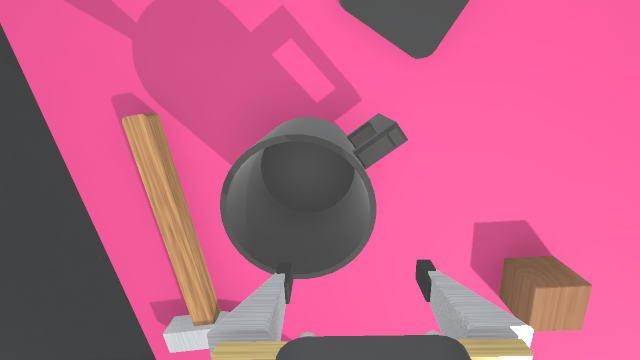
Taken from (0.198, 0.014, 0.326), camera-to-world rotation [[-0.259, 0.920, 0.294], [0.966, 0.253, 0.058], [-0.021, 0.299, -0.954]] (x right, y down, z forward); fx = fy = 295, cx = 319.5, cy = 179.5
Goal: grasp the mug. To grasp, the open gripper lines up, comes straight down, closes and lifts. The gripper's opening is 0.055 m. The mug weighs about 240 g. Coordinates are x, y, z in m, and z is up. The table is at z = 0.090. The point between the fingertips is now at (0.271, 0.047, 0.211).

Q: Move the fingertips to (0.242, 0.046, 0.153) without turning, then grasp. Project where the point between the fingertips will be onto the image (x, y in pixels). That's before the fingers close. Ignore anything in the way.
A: (356, 174)

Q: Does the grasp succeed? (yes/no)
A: yes
